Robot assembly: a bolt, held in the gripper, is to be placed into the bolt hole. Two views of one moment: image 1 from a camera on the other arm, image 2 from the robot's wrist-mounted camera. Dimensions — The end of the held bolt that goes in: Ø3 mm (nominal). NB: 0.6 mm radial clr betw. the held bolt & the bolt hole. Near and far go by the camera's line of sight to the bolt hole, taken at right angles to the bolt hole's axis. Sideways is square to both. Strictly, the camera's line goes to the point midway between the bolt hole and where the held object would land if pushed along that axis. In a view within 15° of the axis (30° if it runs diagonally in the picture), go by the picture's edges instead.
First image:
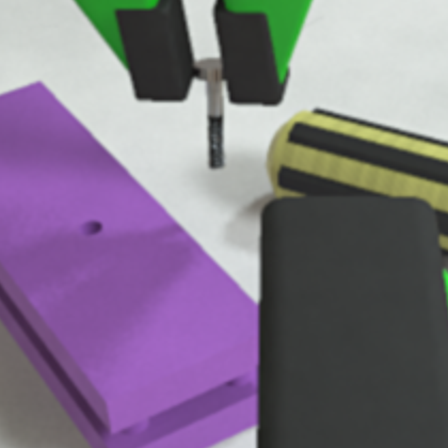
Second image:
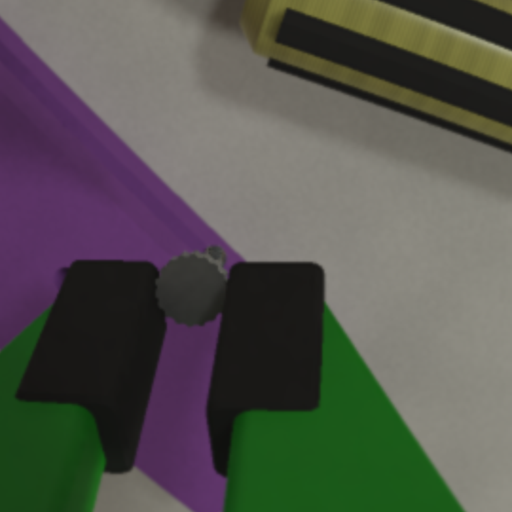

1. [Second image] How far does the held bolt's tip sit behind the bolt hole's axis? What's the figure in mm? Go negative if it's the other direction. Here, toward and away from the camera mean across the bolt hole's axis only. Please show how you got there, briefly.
The second image: tip at (214, 257), bolt hole at (68, 281)
The first image: tip at (216, 166), bolt hole at (90, 228)
Let g be the gap along the axis, d the offset away from the second image's camera, and s the offset to the right in the second image
s ≈ 15.2 mm
In the second image it looks -11.7 mm out along the axis: 0.52 g + 0.85 d - 0.11 s = -11.7
In the first image it looks 6.6 mm out along the axis: 0.82 g - 0.36 d - 0.45 s = 6.6
Solving: g = 8.8 mm, d = -17.2 mm
Final answer: -17.2
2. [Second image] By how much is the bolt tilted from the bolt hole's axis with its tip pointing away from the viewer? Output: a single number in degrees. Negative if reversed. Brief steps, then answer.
If it were straight, the bolt would be seen about 25° from end-on
It's seen about 12° from end-on
Its rear end leans 25 - 12 = 13° toward the viewer, so its tip points away from the viewer
Final answer: 13
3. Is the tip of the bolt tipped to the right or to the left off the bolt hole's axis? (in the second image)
right
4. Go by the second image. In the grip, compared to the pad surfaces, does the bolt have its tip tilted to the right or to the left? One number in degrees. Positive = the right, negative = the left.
-1
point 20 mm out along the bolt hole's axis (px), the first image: (74, 131)
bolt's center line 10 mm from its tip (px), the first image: (215, 111)
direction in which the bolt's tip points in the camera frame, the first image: [0.01, 0.96, 0.29]
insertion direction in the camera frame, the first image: [0.07, 0.86, 0.50]
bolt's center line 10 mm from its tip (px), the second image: (203, 273)
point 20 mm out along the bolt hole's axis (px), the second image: (22, 356)
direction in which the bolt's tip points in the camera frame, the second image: [-0.02, -0.10, 1.00]
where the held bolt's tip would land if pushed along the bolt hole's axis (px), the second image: (223, 228)
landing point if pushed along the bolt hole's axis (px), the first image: (221, 209)
